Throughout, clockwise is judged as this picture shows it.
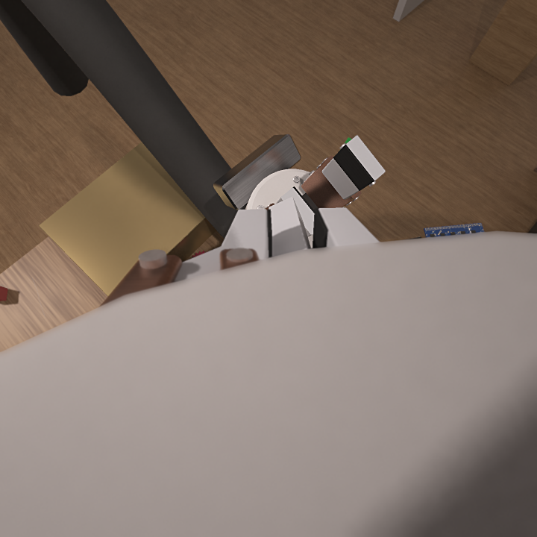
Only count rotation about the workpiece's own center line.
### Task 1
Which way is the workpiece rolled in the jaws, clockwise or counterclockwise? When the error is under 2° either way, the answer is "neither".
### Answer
Counterclockwise
